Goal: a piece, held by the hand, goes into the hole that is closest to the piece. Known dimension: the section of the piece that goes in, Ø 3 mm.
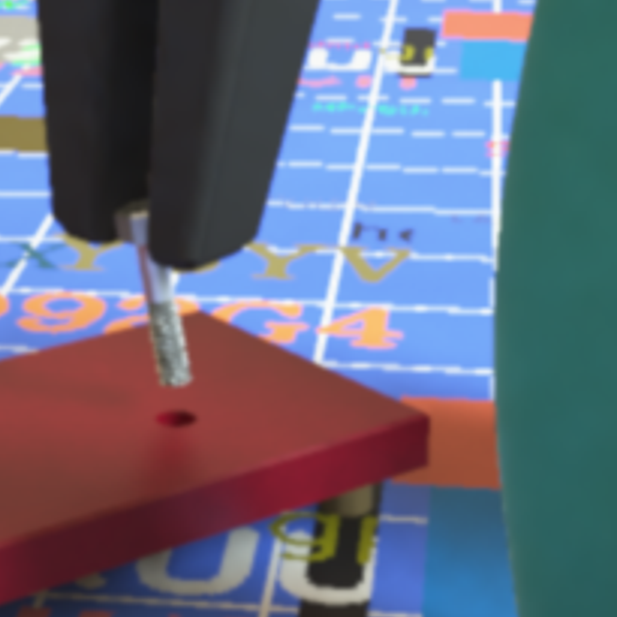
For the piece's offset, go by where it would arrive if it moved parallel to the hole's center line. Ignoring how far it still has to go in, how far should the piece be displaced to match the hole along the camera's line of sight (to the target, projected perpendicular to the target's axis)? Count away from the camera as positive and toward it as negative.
-1.8 mm
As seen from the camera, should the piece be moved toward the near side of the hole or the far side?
near
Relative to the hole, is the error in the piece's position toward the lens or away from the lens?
Away from the lens
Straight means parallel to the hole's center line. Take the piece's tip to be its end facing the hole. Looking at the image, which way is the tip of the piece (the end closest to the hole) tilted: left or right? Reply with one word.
right
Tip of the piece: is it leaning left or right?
Right.
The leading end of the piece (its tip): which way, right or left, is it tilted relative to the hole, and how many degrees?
Right, 10°
